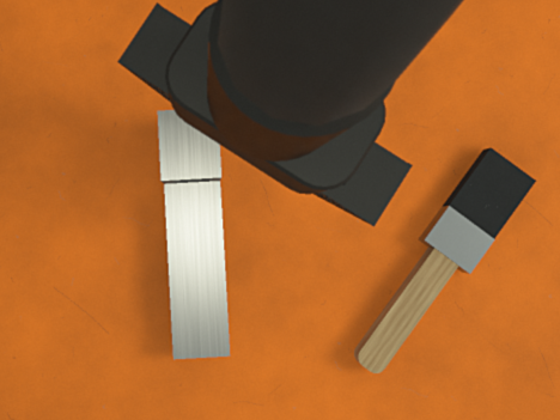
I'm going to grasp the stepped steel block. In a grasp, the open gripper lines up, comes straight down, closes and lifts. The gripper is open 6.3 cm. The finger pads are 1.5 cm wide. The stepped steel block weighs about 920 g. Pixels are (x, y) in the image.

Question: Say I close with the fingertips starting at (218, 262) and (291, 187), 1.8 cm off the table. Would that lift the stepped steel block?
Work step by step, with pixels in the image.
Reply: Way in: clear.
Between the pads: nothing. They close 0.3 cm short of it.
Answer: No
